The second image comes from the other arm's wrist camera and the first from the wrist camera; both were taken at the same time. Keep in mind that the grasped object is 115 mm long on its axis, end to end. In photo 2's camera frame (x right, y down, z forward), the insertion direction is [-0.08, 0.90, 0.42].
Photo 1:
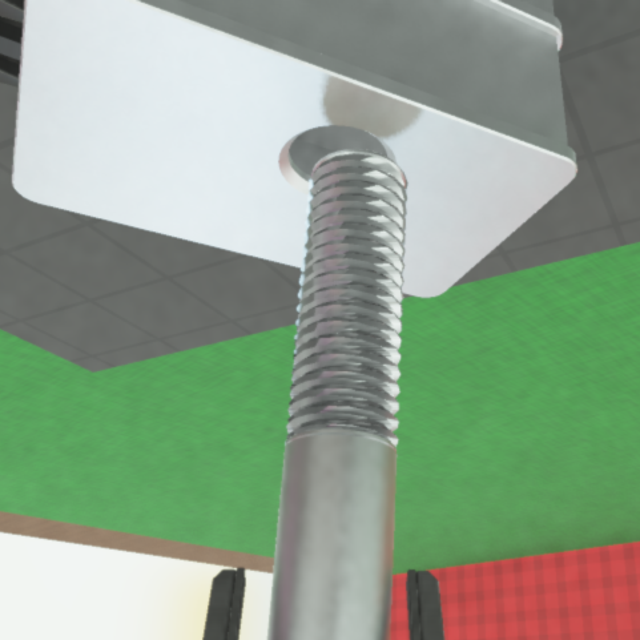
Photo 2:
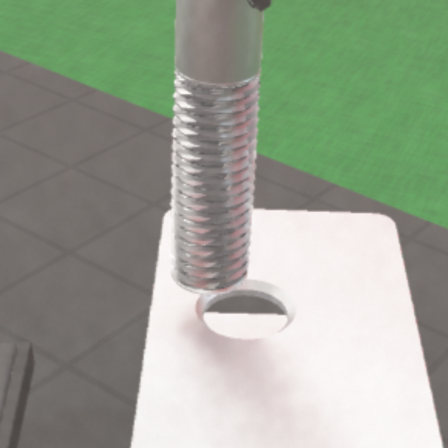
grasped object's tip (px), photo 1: [358, 179]
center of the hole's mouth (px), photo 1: [337, 166]
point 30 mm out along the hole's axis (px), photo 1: [334, 288]
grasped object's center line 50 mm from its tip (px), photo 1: [343, 409]
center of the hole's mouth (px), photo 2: [246, 307]
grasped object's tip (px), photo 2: [209, 272]
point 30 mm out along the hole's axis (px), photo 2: [251, 206]
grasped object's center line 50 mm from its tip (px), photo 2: [216, 96]
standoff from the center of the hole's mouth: 10 mm
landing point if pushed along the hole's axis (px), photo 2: [208, 304]
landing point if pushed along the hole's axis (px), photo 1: [359, 140]
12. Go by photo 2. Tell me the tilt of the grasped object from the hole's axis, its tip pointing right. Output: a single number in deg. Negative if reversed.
0
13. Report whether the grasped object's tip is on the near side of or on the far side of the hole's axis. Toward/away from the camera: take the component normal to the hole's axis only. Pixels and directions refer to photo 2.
far side
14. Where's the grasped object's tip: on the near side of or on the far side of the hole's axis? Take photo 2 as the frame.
far side
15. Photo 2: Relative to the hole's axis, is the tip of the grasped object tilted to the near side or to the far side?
far side
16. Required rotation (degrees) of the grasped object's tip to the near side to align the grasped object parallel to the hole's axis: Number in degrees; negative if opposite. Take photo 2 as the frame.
+3
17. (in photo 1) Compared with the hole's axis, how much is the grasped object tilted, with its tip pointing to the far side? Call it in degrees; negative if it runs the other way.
+1
